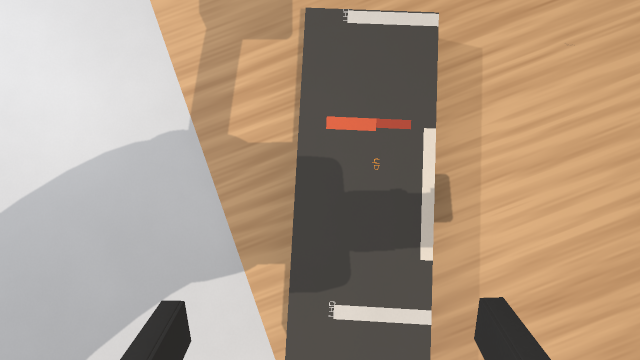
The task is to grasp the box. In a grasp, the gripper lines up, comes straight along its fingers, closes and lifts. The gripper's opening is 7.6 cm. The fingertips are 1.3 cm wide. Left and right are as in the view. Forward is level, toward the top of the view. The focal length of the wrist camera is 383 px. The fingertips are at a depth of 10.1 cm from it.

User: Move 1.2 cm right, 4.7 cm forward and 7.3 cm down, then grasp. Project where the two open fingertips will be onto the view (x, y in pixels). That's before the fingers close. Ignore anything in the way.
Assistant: (274, 175) and (438, 172)

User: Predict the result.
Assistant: It's held firmly, and lifts cleanly.
